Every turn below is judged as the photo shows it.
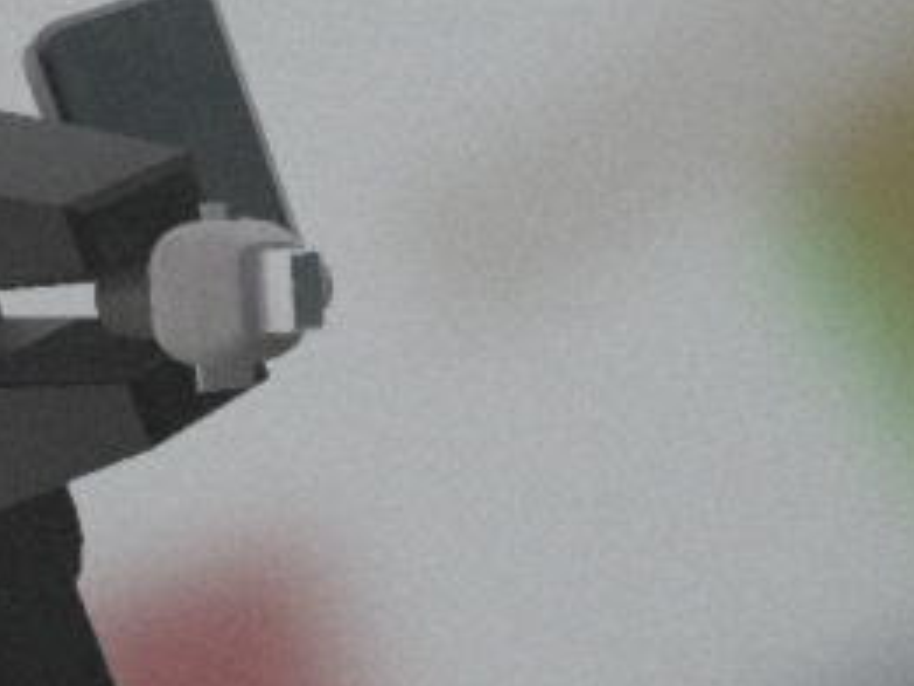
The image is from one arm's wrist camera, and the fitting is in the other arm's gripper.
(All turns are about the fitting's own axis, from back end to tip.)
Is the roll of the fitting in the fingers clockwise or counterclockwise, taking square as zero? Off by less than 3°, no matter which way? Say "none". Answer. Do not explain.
Clockwise
